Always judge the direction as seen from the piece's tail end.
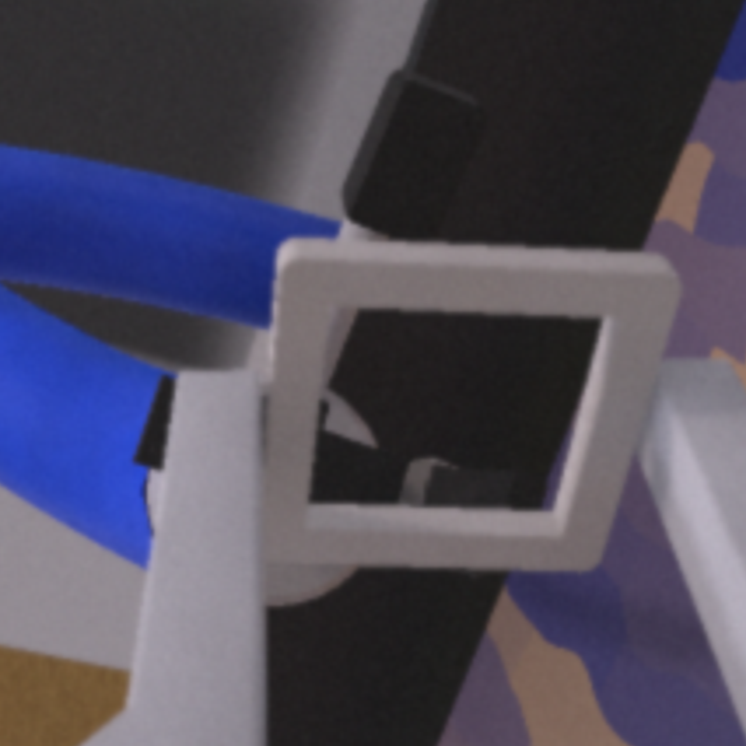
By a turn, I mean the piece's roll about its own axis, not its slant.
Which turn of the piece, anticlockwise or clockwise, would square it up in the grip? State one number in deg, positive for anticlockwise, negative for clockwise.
5
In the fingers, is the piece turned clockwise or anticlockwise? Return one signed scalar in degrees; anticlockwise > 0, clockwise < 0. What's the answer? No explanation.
-5
